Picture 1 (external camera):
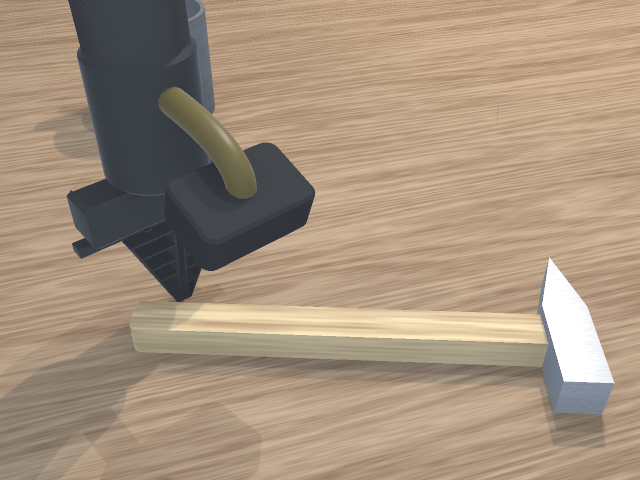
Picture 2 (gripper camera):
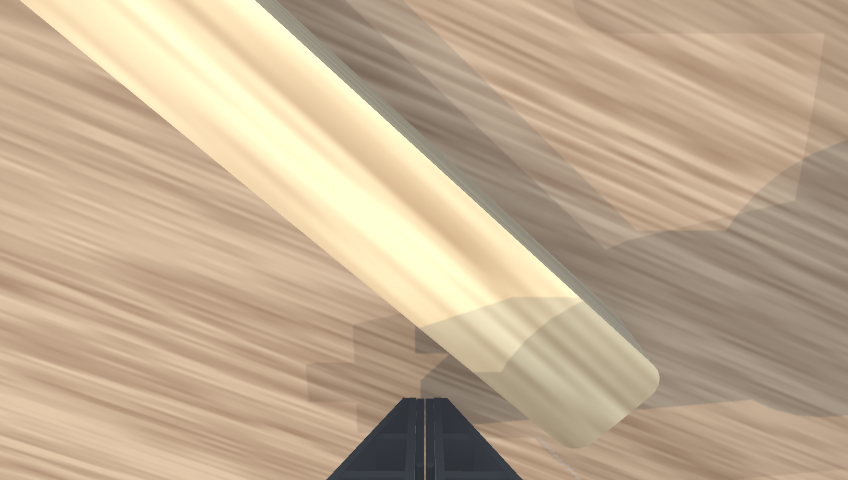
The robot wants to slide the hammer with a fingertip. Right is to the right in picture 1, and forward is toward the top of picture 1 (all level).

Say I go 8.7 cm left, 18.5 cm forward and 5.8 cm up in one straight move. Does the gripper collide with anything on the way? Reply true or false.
false
